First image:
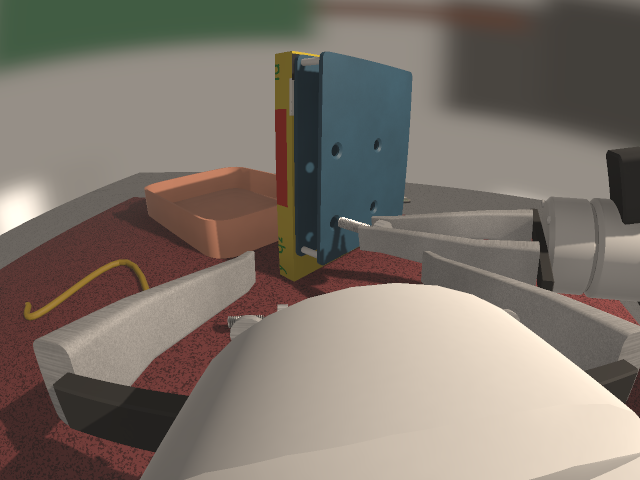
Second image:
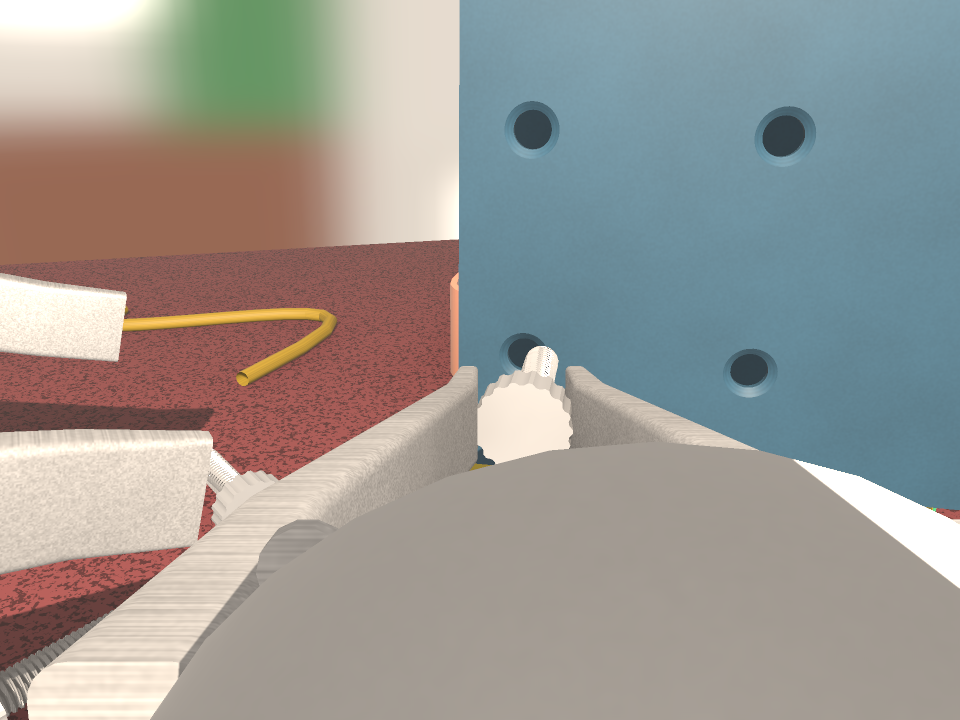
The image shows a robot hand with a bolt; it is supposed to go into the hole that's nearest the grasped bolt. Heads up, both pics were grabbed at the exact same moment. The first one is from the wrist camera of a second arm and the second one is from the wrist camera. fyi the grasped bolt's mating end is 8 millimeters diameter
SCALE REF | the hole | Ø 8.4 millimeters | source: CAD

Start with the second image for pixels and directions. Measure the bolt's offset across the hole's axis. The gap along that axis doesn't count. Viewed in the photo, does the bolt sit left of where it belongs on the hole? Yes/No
No
